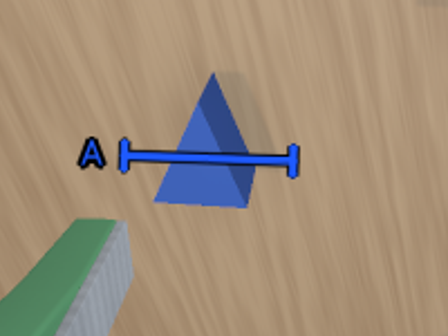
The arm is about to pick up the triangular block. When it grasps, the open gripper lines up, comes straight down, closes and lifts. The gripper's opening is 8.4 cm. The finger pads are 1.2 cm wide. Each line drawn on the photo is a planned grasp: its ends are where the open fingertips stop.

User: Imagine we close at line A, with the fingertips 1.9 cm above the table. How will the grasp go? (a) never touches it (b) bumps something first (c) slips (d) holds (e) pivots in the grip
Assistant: d
